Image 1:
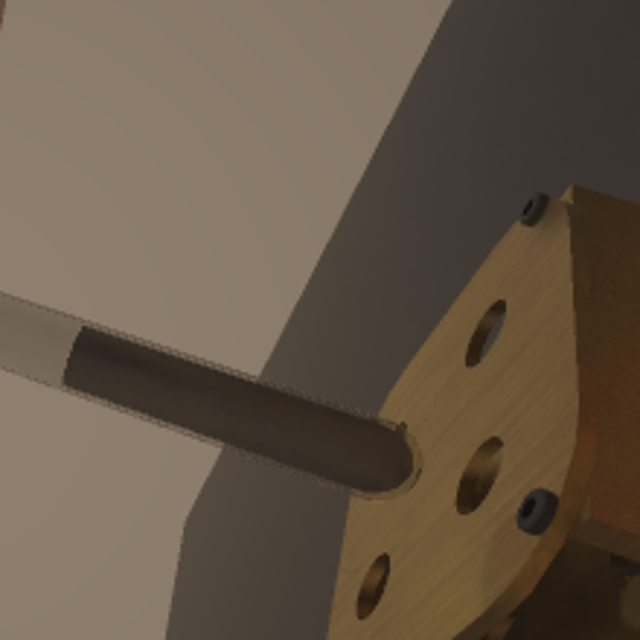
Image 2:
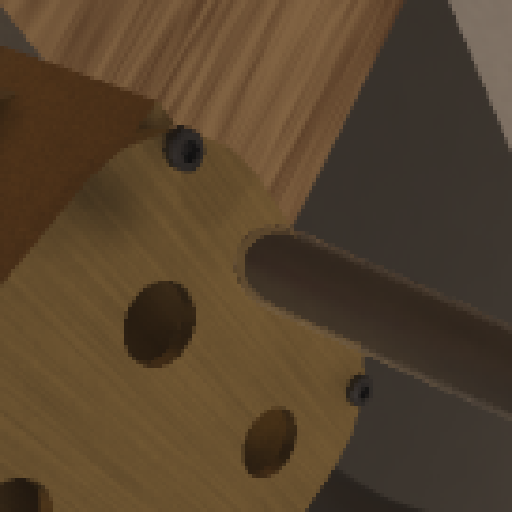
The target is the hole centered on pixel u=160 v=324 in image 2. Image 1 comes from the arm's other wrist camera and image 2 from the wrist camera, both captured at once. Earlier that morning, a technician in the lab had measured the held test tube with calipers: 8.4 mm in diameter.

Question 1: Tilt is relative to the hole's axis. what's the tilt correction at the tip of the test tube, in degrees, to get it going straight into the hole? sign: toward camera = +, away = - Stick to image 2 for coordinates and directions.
-3°
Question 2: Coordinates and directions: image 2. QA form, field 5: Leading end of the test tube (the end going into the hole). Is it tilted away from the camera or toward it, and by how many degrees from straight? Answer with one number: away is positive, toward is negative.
-3°
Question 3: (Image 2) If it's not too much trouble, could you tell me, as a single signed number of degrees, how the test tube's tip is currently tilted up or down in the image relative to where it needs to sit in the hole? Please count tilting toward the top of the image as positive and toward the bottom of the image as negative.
+3°
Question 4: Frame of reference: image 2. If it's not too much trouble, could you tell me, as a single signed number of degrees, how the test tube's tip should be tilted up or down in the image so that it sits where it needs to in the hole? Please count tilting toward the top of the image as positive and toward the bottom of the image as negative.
-3°
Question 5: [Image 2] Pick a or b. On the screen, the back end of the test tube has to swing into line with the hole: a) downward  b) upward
b
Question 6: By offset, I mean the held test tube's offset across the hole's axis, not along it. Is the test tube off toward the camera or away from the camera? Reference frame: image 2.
toward the camera
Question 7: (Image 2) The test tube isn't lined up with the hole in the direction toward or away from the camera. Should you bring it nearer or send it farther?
Farther
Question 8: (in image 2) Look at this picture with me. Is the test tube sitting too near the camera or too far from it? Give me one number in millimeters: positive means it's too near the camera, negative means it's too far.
+2 mm
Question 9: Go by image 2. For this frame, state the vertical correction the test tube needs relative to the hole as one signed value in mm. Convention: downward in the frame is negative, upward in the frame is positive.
-10 mm
